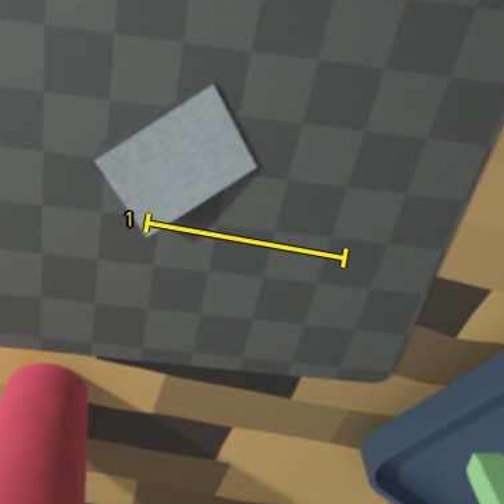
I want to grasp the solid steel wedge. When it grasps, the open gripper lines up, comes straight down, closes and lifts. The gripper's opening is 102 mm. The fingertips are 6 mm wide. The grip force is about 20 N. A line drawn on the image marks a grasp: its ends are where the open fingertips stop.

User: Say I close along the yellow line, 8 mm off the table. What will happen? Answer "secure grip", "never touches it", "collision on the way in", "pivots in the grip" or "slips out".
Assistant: collision on the way in
